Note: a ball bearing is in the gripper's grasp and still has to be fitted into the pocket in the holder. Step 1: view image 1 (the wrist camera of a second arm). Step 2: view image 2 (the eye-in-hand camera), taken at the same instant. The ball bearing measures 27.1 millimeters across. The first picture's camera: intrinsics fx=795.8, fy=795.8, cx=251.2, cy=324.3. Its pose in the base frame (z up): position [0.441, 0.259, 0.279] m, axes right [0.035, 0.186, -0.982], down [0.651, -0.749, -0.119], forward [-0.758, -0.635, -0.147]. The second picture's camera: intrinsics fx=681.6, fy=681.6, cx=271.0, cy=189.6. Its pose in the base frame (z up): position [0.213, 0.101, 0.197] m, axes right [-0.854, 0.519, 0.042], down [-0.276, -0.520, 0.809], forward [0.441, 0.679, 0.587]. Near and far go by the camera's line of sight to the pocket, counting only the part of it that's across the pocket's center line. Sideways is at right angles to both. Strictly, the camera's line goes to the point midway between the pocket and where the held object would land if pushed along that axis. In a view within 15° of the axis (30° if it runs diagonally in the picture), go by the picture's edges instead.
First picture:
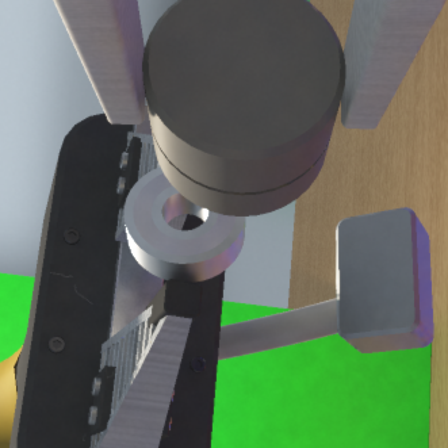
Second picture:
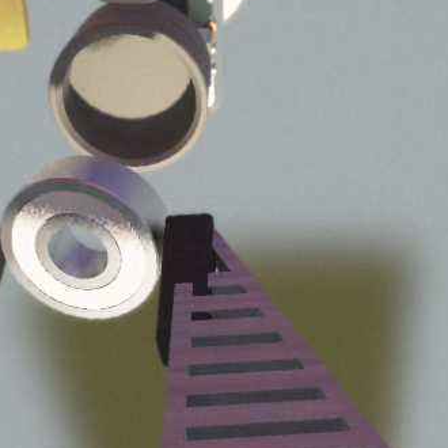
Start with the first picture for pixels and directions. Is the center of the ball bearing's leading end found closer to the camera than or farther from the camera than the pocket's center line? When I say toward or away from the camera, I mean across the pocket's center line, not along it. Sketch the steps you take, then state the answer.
The first picture: leading end at (185, 211), pocket at (241, 136)
The second picture: leading end at (97, 225), pocket at (129, 101)
Let g be the gap along the axis, d the offset away from the first picture's camera, and s the offset to the right in the first picture
s ≈ -11.8 mm
In the first picture it looks 16.8 mm out along the axis: 0.47 g - 0.88 d - 0.07 s = 16.8
In the second picture it looks 2.1 mm across the axis (right is positive): 0.94 d - 0.34 s = 2.1
Solving: g = 30.2 mm, d = -2.0 mm
=> closer
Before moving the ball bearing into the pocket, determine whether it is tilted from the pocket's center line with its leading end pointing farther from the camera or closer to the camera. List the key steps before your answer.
Leading end at (185, 211)
10 mm back along its center line: (186, 235)
If it were straight, that would be at (186, 227)
The difference has a component of 7.7 px closer to the camera
At about 3.99 px/mm, that's 7.7 / 3.99 = 1.9 mm
Its tail end leans asin(1.9 / 10) = 11° that way, so its leading end points farther from the camera
=> farther
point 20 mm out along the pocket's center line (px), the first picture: (238, 182)
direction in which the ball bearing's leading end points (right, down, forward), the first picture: [0.03, -0.44, -0.90]
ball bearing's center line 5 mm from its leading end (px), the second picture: (86, 240)
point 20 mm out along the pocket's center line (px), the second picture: (114, 141)
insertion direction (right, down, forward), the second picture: [-0.06, -0.47, 0.88]
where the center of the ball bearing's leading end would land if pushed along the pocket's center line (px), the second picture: (121, 153)
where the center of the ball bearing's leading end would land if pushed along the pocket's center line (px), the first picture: (178, 147)
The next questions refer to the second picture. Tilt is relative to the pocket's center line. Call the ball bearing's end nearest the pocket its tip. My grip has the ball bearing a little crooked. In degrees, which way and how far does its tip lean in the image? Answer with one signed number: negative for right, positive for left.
-10°
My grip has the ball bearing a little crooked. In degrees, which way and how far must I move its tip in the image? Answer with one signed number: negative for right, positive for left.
10°
